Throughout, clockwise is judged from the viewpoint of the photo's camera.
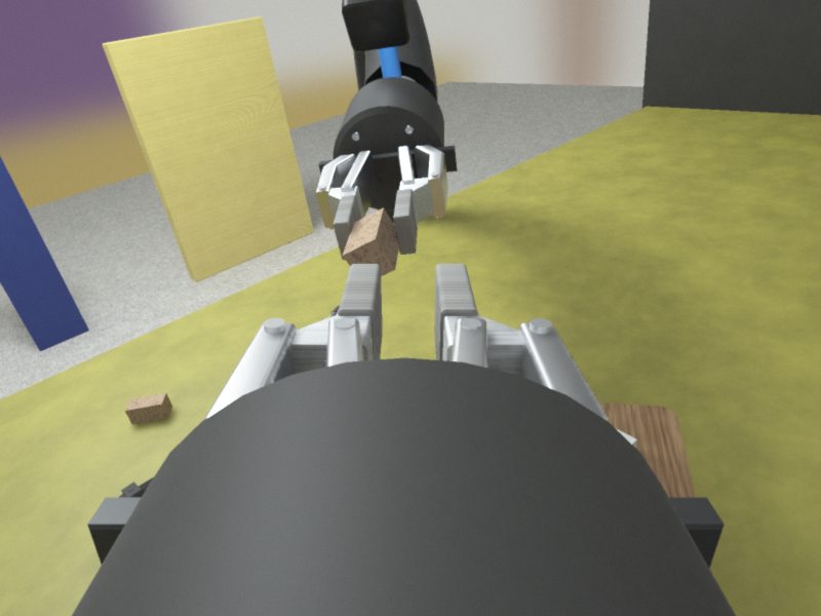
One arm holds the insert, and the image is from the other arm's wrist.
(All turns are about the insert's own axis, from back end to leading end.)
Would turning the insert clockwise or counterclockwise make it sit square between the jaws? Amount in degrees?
Clockwise, 21 deg

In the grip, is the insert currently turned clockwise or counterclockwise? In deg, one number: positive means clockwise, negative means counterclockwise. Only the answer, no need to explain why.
-21
